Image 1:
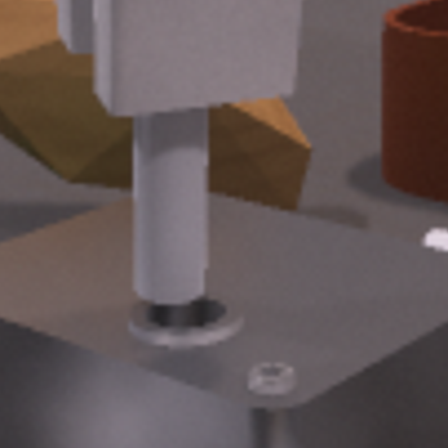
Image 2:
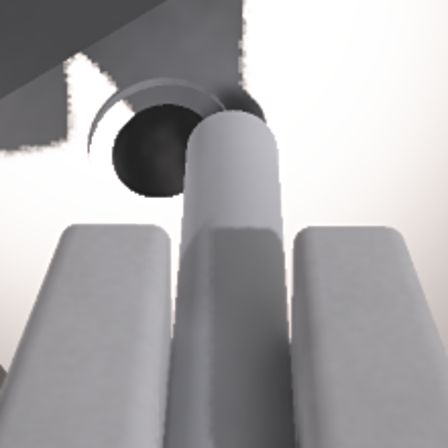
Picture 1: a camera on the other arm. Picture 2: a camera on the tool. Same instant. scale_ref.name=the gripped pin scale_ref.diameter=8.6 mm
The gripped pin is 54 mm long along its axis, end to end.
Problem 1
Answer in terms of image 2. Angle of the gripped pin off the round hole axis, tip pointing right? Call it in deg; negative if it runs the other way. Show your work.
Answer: Tip at x=232, y=152
30 mm back along its center line: x=231, y=354
If it were straight, that would be at x=313, y=355
The difference has a component of 77.7 px left
At about 13.94 px/mm, that's 77.7 / 13.94 = 5.6 mm
Its rear end leans asin(5.6 / 30) = 11° that way, so its tip points right
Final answer: 11
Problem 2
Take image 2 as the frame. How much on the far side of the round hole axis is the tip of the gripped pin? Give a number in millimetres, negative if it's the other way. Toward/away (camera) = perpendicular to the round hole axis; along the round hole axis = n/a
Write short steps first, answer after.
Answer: Image 2: tip at x=232, y=152, round hole at x=163, y=151
Image 1: tip at x=169, y=286, round hole at x=185, y=312
Let g be the gap along the axis, d the offset away from image 2's camera, and s the offset to the right in image 2
s ≈ 6.0 mm
In image 2 it looks 2.0 mm out along the axis: 0.5 g + 0.87 d - 0.04 s = 2.0
In image 1 it looks 3.2 mm out along the axis: 0.92 g + 0.21 d + 0.31 s = 3.2
Solving: g = 1.0 mm, d = 2.0 mm
Final answer: 2.0
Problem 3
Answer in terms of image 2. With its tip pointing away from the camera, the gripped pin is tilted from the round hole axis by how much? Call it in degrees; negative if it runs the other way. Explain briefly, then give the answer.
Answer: Tip at x=232, y=152
30 mm back along its center line: x=231, y=354
If it were straight, that would be at x=313, y=355
The difference has a component of 24.8 px toward the camera
At about 11.53 px/mm, that's 24.8 / 11.53 = 2.2 mm
Its rear end leans asin(2.2 / 30) = 4° that way, so its tip points away from the camera
Final answer: 4
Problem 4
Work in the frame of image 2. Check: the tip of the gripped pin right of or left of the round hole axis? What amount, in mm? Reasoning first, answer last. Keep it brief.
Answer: Tip at x=232, y=152, round hole at x=163, y=151
Gap along the axis ≈ 1.0 mm
Pushed straight in, it lands at x=230, y=147
Its miss has a component of 64.9 px right
Scale that way ≈ 10.77 px/mm
Offset = 64.9 / 10.77 = 6.0 mm
Final answer: 6.0 mm right
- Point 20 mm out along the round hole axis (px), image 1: x=178, y=148
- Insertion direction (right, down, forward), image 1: [0.02, 0.94, 0.35]
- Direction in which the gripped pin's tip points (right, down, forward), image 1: [-0.04, 0.85, 0.52]
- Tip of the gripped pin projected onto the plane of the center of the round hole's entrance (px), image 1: x=170, y=293
